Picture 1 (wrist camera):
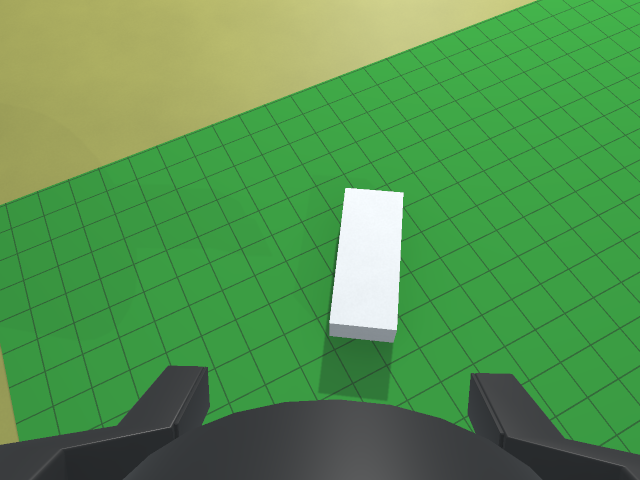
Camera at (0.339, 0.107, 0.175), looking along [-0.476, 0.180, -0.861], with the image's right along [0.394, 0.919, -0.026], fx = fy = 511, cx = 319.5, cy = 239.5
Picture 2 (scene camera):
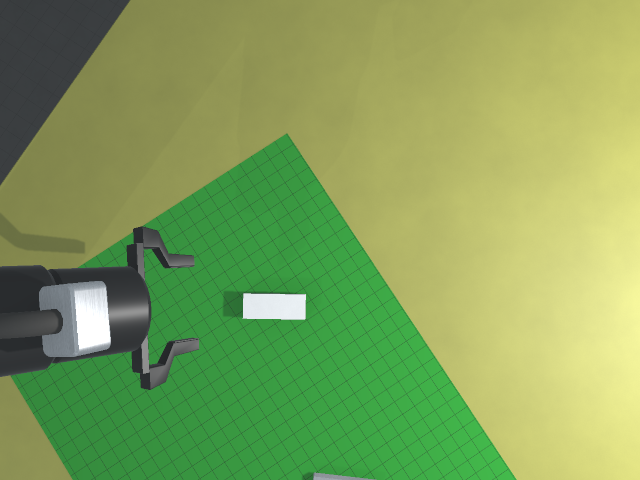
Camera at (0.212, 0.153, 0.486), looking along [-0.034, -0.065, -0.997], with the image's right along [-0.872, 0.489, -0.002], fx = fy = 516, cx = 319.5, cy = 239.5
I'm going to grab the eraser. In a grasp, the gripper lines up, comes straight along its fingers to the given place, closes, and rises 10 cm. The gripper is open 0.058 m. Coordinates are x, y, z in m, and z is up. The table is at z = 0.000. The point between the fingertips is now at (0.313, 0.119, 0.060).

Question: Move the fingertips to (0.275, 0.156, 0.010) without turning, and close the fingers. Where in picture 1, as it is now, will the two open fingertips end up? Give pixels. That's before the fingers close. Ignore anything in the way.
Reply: (305, 283) and (469, 286)

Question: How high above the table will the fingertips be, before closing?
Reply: 0.010 m

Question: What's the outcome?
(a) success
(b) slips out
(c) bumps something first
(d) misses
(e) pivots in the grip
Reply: a

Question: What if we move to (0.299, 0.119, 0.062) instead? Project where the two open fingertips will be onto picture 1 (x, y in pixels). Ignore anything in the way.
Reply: (189, 328) and (437, 334)

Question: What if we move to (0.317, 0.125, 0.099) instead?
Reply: (198, 332) and (574, 340)
